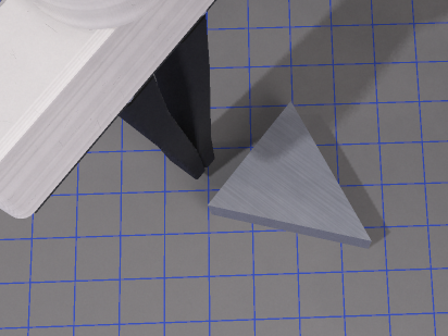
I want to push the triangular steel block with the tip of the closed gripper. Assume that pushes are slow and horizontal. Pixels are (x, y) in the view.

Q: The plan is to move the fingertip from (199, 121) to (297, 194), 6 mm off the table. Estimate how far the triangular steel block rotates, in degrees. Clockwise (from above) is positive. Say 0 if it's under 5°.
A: 0
